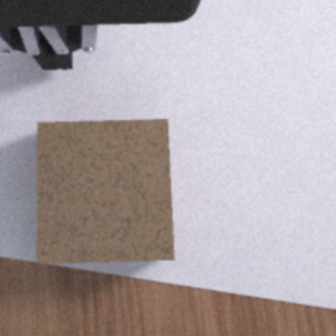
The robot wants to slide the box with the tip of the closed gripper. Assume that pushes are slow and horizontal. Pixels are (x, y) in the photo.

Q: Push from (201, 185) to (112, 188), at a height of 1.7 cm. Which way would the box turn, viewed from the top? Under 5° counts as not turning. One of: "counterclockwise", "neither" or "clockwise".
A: neither
